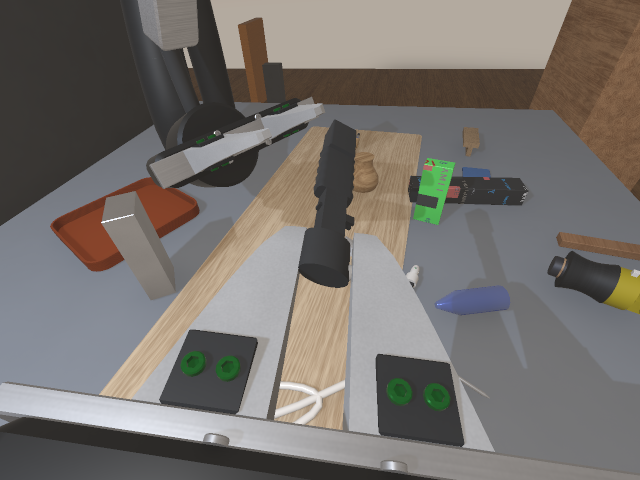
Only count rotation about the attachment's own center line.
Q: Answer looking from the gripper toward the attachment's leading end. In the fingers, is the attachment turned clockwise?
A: Yes
